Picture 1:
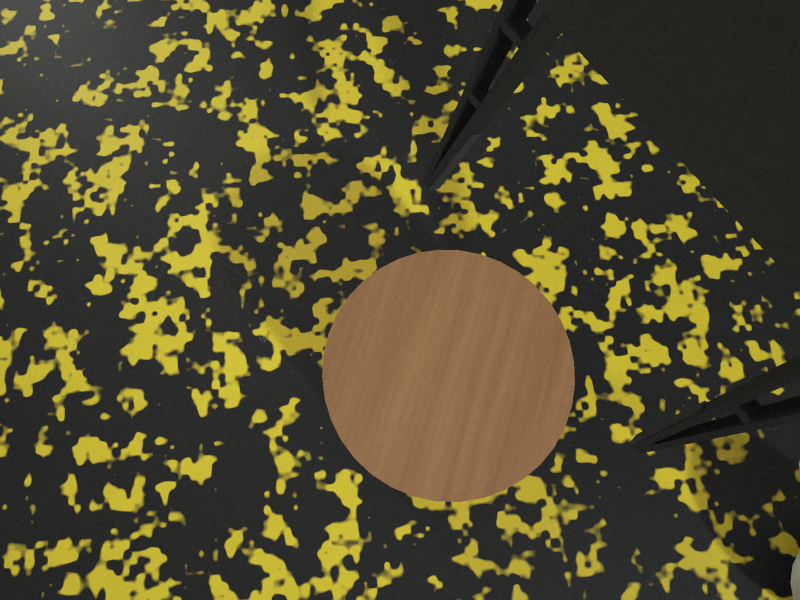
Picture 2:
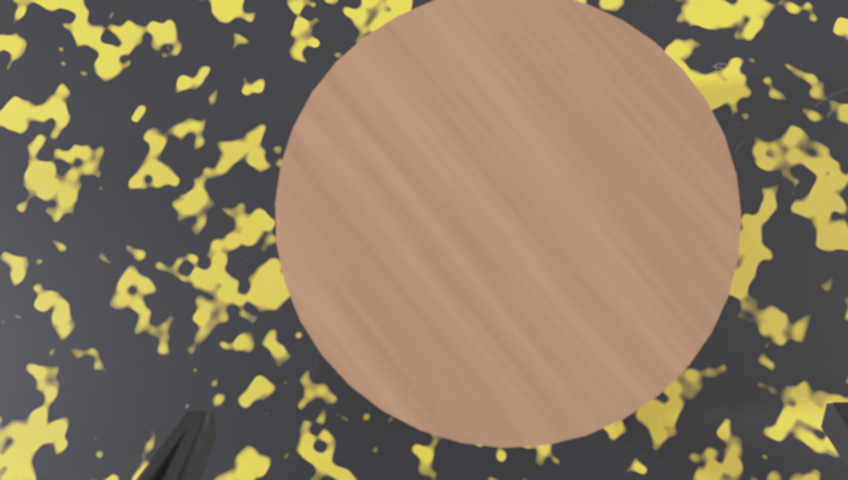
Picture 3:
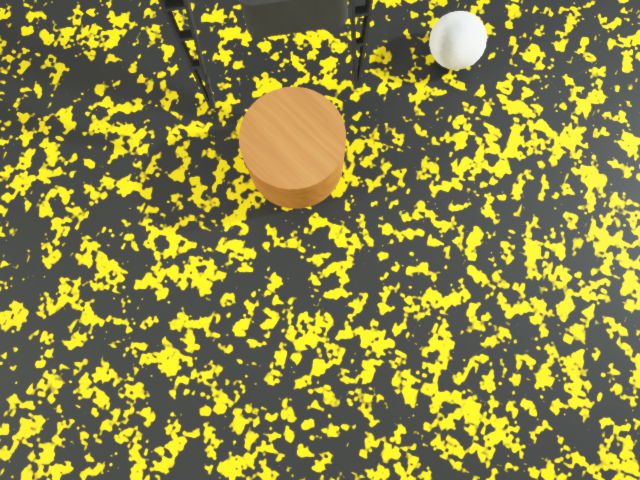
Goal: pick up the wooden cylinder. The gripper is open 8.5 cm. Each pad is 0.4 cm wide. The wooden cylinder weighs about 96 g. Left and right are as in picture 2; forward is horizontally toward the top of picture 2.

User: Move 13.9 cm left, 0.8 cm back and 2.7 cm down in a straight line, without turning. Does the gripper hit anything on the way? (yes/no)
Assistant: yes
